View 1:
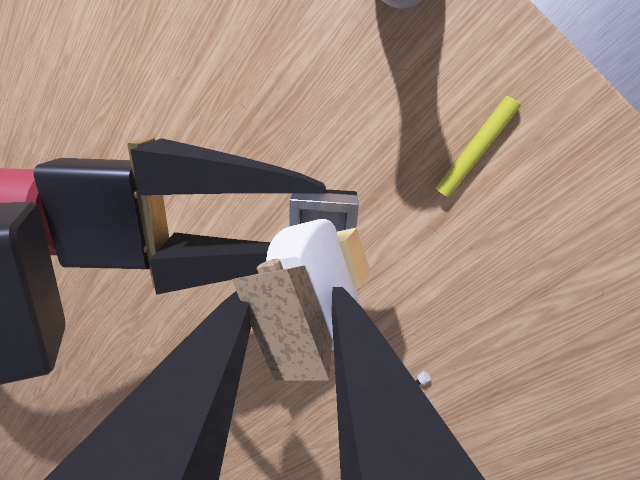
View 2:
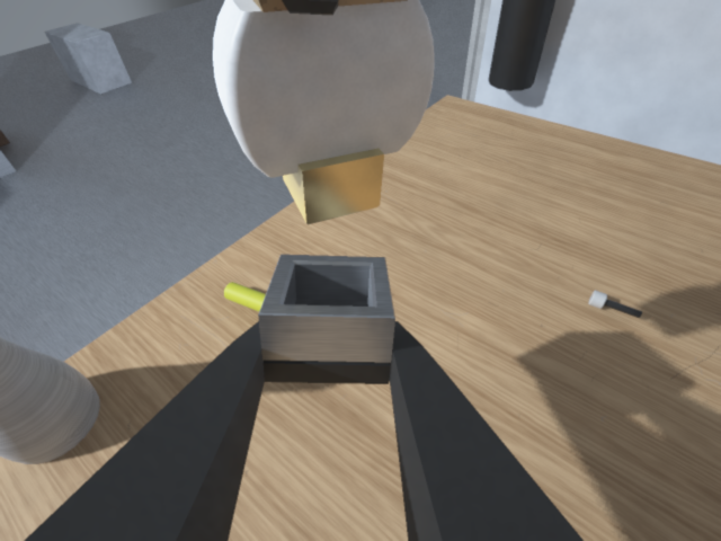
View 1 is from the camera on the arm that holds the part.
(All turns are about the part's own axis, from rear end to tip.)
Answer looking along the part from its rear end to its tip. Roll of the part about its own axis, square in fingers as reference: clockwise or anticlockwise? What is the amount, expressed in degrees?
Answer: 23.3 deg anticlockwise

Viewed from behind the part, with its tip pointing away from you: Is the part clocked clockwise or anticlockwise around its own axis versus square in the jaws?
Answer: anticlockwise
